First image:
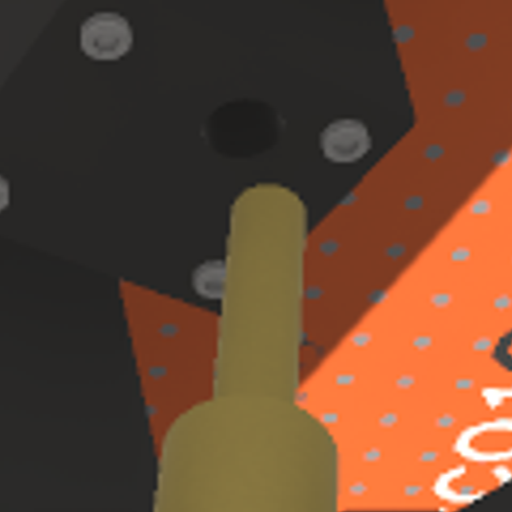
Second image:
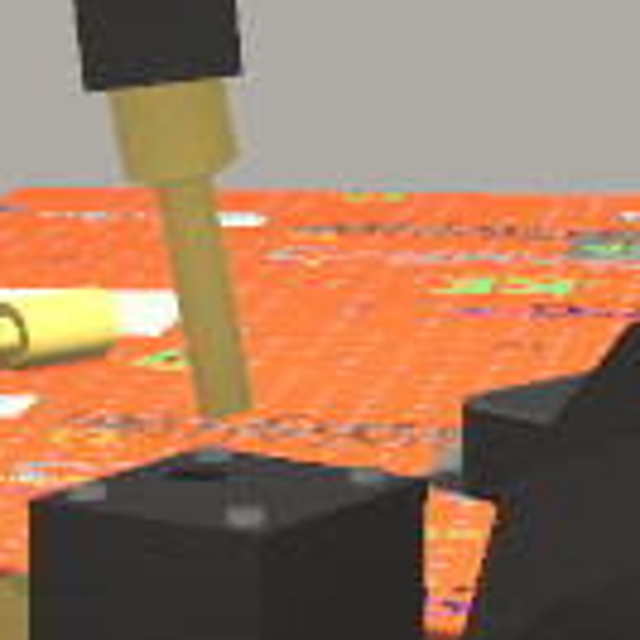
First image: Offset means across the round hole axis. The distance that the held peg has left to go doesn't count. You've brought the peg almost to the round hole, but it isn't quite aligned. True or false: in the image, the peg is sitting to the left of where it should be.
False
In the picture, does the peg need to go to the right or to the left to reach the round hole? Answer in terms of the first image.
It needs to go to the left.
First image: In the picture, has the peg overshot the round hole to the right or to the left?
It has overshot to the right.
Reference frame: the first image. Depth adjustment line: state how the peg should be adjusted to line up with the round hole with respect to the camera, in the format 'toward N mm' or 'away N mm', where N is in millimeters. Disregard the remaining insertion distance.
toward 4.1 mm
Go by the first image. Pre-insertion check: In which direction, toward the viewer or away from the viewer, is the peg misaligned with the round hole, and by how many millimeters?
Away from the viewer, 4.1 mm
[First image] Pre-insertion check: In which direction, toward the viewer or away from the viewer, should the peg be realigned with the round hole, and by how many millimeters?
Toward the viewer, 4.1 mm
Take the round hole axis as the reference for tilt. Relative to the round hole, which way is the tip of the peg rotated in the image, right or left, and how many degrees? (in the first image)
Right, 8 degrees
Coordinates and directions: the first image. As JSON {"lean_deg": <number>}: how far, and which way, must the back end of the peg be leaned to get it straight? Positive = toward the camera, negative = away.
{"lean_deg": -11}
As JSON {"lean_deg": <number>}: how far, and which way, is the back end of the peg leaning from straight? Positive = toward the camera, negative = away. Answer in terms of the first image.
{"lean_deg": 11}
